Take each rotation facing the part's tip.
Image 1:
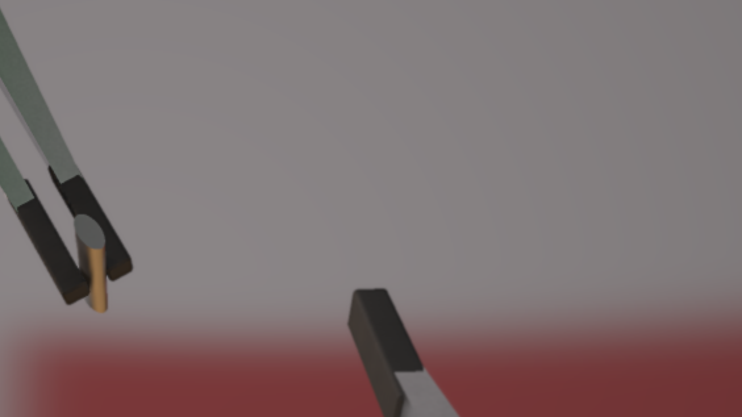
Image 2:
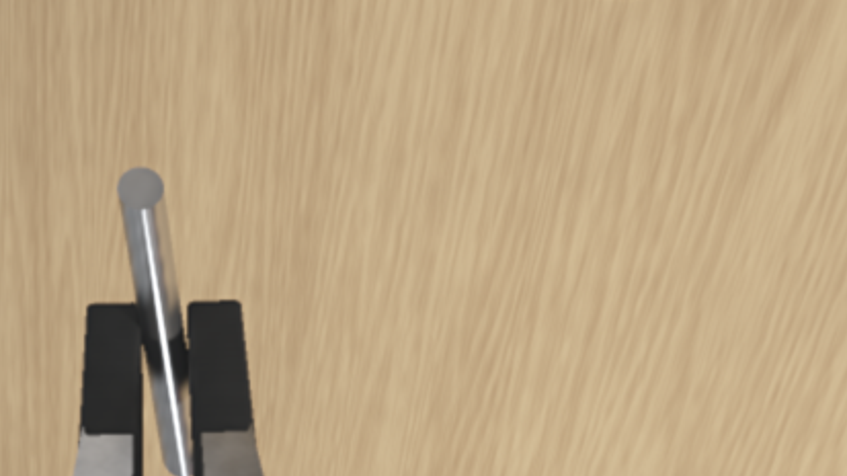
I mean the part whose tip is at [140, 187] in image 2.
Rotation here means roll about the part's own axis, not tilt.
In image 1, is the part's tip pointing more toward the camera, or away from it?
Toward
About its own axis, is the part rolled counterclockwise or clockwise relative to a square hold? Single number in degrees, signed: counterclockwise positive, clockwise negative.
6
